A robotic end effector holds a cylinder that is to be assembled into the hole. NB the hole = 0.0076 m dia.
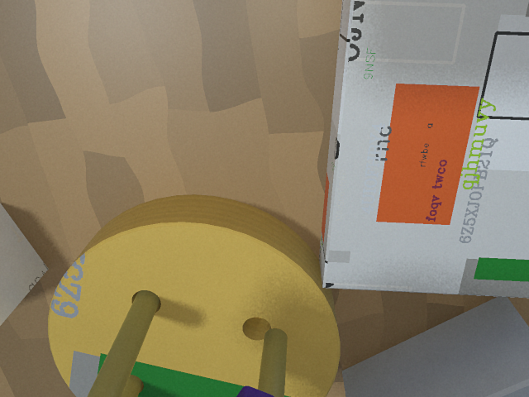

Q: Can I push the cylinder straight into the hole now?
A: No. Tilt the cylinder's back end 2° right, pivoting on its tip. Shift the cylinder 5.1 mm left and 2.3 mm towards the camera. Then guide it straight in.
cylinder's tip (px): [275, 337]
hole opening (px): [256, 328]
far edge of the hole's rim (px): [256, 340]
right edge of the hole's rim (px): [271, 329]
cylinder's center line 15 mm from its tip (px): [272, 380]
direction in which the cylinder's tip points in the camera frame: [0.08, -0.38, 0.92]
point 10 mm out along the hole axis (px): [254, 356]

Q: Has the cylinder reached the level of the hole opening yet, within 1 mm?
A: yes
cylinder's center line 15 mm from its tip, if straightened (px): [274, 381]
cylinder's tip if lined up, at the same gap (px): [256, 329]
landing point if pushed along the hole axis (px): [275, 337]
